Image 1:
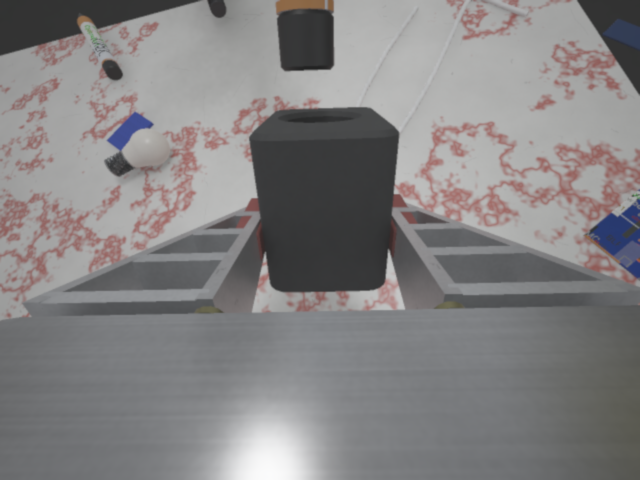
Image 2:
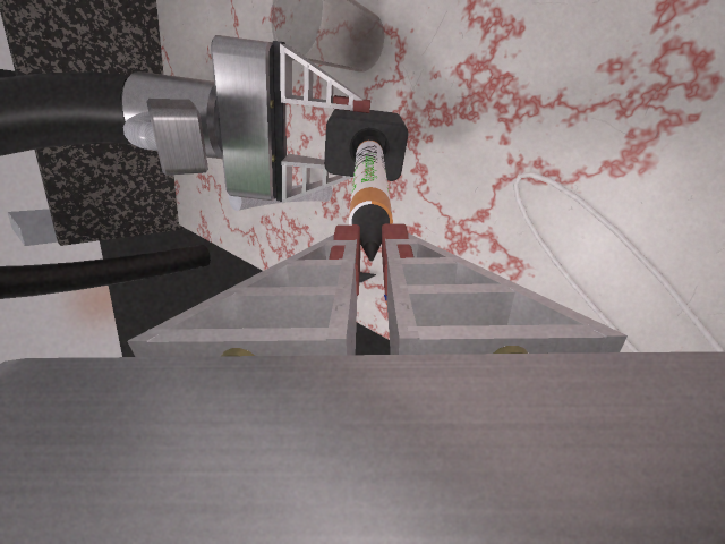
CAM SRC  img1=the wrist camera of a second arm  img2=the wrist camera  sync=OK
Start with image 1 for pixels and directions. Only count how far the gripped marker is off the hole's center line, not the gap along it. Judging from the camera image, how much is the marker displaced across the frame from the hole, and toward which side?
3 mm toward the left

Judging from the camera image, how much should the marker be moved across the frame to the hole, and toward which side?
3 mm toward the right

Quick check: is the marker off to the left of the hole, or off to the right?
It's off to the left.
